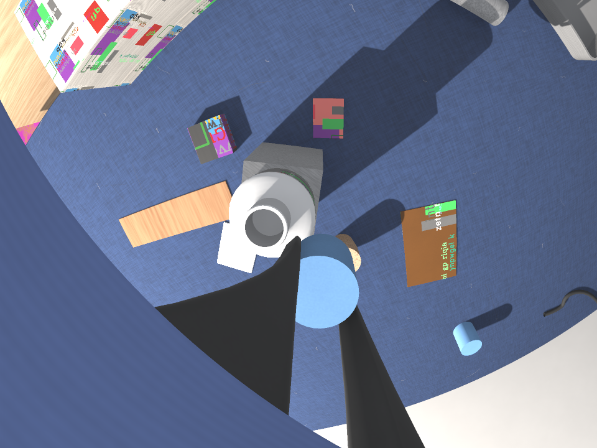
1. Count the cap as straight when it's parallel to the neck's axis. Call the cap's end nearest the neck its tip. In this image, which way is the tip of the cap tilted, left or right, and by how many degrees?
Right, 4 degrees

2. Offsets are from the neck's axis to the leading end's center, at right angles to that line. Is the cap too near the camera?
No

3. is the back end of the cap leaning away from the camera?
no

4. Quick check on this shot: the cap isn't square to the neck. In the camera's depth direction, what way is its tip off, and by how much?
Away from the camera, 3°

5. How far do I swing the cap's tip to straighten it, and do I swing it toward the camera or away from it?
3°, toward the camera

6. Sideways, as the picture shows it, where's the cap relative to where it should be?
Too far right

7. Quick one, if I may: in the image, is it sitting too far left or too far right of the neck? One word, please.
right
